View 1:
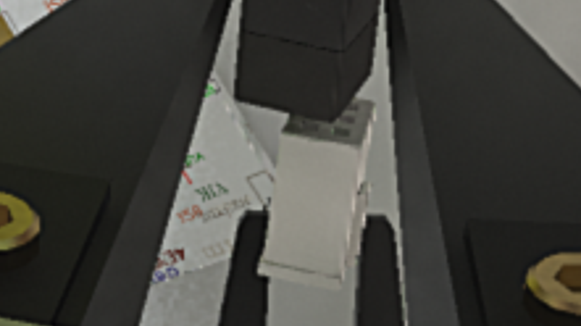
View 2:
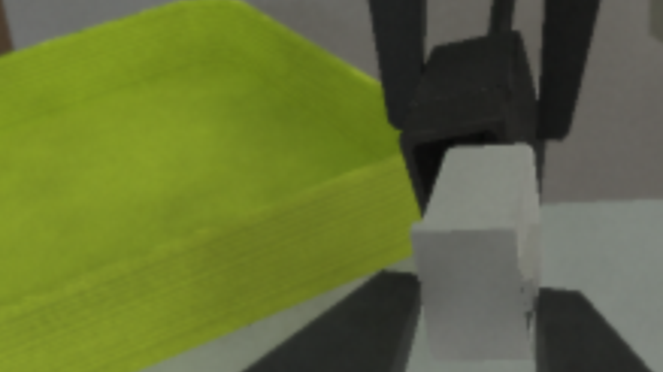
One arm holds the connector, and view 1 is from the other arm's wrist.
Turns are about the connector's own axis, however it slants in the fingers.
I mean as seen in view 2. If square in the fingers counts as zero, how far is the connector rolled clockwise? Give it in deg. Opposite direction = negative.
-12
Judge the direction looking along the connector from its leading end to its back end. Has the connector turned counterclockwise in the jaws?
no
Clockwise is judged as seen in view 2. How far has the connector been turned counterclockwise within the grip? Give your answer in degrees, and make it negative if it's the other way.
12
